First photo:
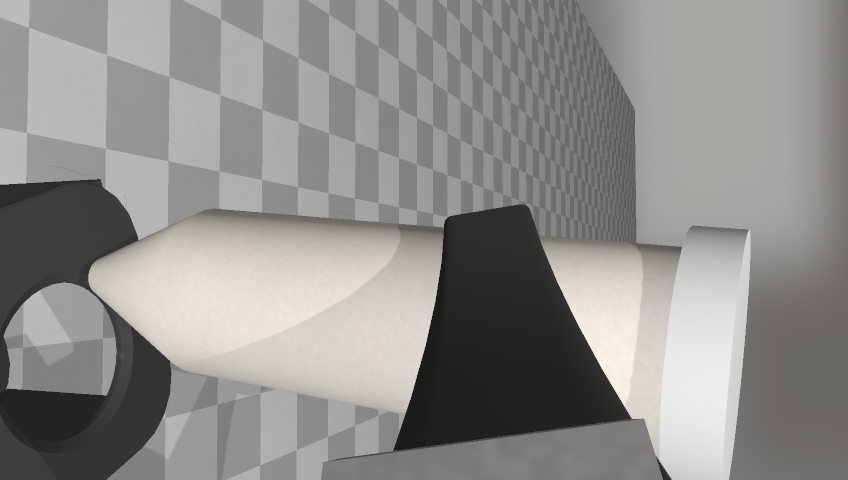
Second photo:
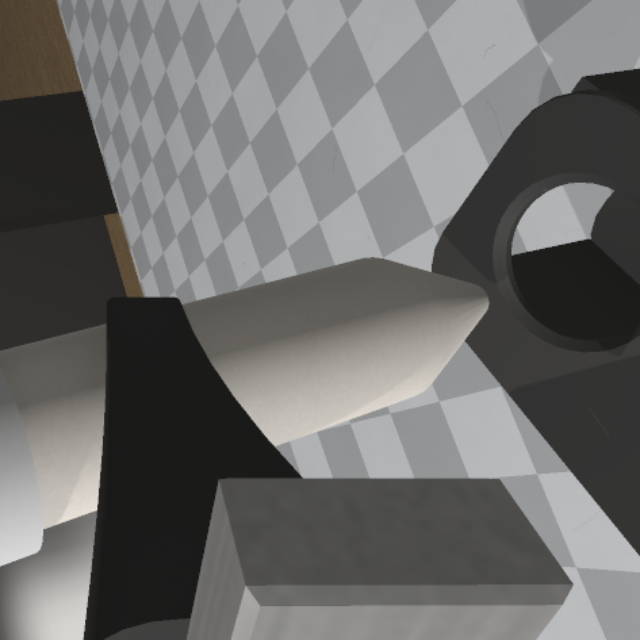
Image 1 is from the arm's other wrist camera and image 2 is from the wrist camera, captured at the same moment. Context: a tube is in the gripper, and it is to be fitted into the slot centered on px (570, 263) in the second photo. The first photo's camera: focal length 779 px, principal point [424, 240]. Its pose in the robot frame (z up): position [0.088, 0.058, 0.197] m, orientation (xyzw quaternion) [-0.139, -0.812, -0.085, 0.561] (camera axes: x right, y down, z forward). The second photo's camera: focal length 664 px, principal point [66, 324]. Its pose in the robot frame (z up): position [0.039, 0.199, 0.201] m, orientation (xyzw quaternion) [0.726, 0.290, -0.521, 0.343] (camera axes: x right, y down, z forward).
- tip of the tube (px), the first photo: [103, 275]
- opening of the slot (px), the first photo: [70, 361]
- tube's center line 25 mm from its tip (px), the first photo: [211, 290]
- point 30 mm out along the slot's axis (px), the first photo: [204, 367]
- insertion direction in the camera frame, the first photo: [-0.93, 0.02, 0.36]
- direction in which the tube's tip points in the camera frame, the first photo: [-0.90, -0.08, 0.42]
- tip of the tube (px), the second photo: [472, 300]
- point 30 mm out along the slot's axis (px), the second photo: [435, 294]
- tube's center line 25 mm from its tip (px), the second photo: [379, 328]
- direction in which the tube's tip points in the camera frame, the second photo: [0.91, -0.23, 0.33]
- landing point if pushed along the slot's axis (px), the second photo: [503, 293]
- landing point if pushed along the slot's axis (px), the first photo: [70, 275]

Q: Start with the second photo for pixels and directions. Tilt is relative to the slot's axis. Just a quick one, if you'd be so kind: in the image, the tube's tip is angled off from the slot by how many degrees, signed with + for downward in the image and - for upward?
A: -2.9°

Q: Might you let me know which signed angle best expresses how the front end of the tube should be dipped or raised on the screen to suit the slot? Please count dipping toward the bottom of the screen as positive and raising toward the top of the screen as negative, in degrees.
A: +2.9°

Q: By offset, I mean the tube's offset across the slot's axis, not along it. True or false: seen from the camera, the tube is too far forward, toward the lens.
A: False

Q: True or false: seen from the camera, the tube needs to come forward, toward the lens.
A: True

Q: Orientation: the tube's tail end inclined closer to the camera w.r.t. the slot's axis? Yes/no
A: yes

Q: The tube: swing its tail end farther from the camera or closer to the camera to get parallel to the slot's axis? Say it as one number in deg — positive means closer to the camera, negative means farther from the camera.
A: -6.3

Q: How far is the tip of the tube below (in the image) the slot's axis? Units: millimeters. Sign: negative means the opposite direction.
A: 2.7

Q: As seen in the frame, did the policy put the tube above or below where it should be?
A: Below

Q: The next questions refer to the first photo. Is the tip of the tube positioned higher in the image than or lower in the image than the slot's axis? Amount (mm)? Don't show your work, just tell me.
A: 15.8 mm higher

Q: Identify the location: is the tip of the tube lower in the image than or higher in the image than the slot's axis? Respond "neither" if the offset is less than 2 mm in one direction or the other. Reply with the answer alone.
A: higher
